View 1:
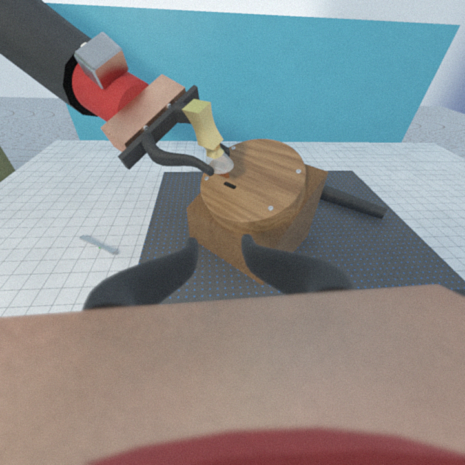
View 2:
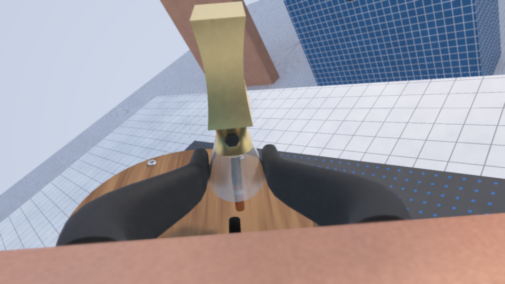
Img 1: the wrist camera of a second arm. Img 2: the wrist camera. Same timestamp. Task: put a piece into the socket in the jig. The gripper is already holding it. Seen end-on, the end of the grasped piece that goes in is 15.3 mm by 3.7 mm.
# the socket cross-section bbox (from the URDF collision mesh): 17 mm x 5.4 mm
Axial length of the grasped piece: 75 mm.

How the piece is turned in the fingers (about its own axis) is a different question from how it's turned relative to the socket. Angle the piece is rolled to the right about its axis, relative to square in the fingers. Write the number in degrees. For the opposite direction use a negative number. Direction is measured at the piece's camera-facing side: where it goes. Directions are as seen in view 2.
0
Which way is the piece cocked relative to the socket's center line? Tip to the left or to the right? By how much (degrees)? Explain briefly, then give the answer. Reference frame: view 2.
Tip at (239, 198)
50 mm back along its center line: (227, 89)
If it were straight, that would be at (233, 85)
The difference has a component of 6.5 px to the left
At about 3.01 px/mm, that's 6.5 / 3.01 = 2.2 mm
Its tail end leans asin(2.2 / 50) = 3° that way, so its tip points to the right
Final answer: Right, 3 degrees
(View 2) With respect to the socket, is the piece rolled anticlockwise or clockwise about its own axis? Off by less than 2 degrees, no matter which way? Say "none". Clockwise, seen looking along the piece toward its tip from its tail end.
none
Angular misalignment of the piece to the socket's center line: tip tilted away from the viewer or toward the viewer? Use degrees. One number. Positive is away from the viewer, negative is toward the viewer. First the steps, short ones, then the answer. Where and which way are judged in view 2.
If it were straight, the piece would be seen about 49° from end-on
It's seen about 45° from end-on
Its tail end leans 49 - 45 = 4° toward the viewer, so its tip points away from the viewer
Final answer: 4
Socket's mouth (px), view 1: (229, 185)
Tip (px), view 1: (223, 175)
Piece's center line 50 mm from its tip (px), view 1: (206, 133)
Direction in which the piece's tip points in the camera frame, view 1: [0.26, 0.53, 0.81]
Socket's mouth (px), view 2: (234, 230)
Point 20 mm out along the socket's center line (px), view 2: (232, 196)
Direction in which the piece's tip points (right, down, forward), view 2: [0.06, 0.82, 0.57]
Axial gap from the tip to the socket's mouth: 18.7 mm
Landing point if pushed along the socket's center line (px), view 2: (241, 229)
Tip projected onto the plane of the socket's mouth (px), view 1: (228, 187)
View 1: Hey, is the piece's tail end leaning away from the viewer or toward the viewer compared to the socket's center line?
Away
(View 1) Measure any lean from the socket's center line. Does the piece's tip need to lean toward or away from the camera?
It needs to lean away from the camera.
